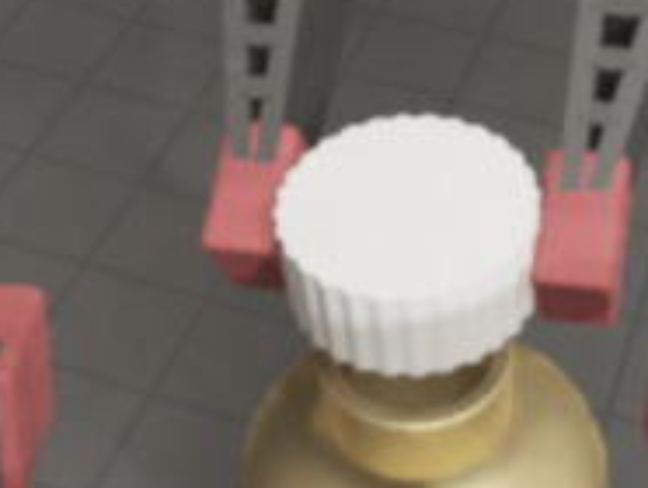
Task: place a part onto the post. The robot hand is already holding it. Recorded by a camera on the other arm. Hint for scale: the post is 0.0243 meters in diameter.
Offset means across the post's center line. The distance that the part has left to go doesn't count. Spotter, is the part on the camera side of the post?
No
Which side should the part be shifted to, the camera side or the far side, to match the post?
The camera side, 1 mm.
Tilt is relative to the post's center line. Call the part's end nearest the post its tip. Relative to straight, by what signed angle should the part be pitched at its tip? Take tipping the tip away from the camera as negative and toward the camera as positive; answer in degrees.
-3°
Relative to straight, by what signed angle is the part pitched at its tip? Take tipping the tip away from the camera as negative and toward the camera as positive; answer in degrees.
+3°
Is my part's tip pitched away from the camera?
No.
